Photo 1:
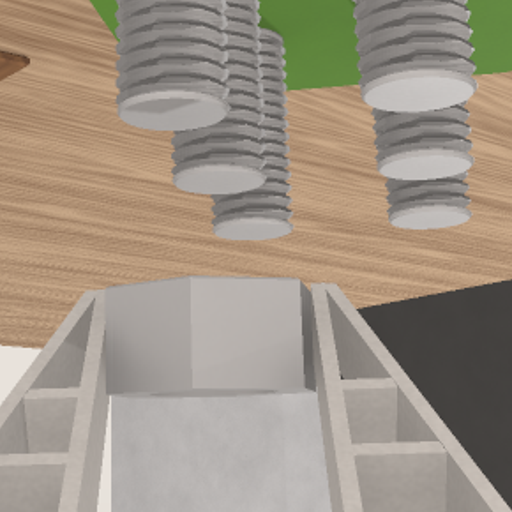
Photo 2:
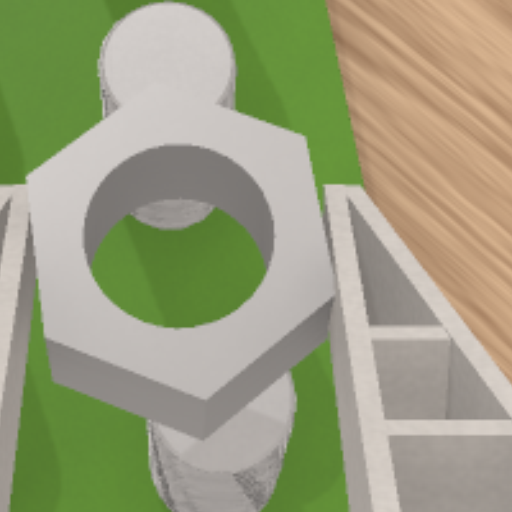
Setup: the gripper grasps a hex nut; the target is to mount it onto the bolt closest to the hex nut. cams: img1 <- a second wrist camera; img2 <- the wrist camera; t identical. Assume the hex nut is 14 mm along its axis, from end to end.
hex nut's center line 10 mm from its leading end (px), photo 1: (212, 365)

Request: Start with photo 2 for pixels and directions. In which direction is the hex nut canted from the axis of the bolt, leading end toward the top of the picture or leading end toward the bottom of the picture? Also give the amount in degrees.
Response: 3.6° down
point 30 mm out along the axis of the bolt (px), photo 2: (227, 323)
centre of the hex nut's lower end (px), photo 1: (211, 288)
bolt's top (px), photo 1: (173, 115)

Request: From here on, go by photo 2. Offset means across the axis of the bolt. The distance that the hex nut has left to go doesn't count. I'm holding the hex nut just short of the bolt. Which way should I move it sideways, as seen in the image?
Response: Right.

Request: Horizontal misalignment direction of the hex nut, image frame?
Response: left
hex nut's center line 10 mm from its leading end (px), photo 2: (178, 247)

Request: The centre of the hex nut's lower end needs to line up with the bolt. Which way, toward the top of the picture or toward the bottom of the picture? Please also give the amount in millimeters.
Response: 5.4 mm down
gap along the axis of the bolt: 22.9 mm
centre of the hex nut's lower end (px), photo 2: (178, 284)
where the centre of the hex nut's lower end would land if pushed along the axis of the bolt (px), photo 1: (206, 125)
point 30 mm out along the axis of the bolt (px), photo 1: (176, 337)
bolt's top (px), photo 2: (221, 395)
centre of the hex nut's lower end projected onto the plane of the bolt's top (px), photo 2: (178, 342)

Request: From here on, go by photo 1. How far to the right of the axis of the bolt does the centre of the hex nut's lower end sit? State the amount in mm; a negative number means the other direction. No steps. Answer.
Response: 4.6

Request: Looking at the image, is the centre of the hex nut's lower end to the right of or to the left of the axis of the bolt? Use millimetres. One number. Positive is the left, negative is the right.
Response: -4.6
